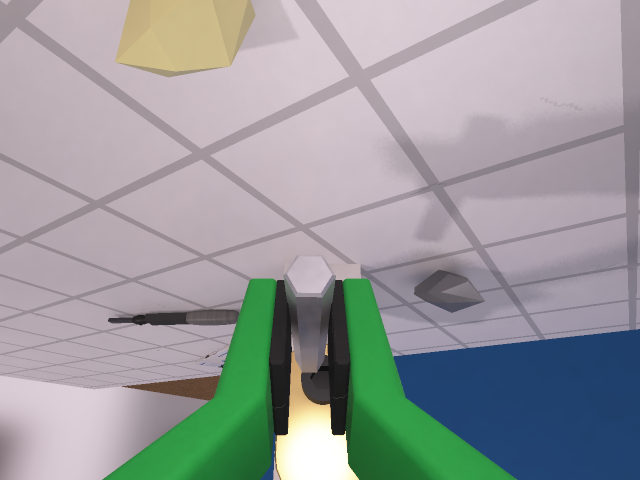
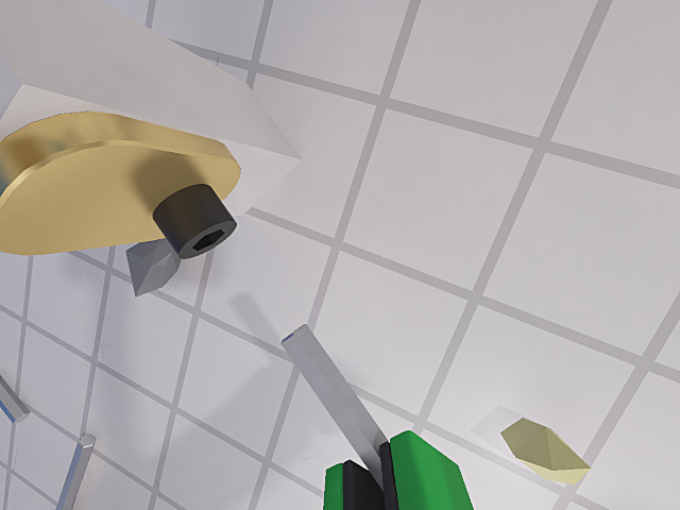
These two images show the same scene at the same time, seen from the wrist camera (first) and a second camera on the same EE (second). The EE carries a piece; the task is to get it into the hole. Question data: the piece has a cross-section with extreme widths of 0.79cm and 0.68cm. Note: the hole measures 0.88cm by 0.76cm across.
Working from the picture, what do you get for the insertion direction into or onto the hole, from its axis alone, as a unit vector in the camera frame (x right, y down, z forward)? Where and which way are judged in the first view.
[0.00, 0.47, 0.89]
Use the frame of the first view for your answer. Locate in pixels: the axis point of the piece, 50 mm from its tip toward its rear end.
(309, 298)
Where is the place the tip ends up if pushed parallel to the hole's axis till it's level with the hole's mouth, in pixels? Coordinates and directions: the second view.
(220, 228)
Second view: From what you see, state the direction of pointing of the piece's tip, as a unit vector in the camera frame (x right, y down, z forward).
[-0.58, -0.81, 0.07]
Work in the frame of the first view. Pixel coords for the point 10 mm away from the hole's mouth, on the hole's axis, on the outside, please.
(324, 371)
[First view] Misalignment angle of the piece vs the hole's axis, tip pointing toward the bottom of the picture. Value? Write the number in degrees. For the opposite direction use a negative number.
0
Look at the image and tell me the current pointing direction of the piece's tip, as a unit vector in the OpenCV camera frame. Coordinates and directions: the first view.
[0.00, 0.47, 0.88]
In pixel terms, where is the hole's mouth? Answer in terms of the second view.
(208, 240)
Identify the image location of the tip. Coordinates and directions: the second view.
(293, 332)
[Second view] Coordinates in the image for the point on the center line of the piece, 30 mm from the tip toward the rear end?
(373, 446)
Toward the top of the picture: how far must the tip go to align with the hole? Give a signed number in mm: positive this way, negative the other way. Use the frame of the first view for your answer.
0.2
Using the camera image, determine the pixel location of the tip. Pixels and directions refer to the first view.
(309, 360)
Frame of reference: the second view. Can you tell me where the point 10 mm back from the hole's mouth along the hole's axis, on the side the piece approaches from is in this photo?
(233, 275)
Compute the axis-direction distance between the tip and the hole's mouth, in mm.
28.5 mm
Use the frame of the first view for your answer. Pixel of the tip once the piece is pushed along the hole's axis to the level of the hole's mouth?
(309, 377)
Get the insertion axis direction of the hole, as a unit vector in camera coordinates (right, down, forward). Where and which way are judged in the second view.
[-0.59, -0.81, 0.07]
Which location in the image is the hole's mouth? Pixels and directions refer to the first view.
(323, 377)
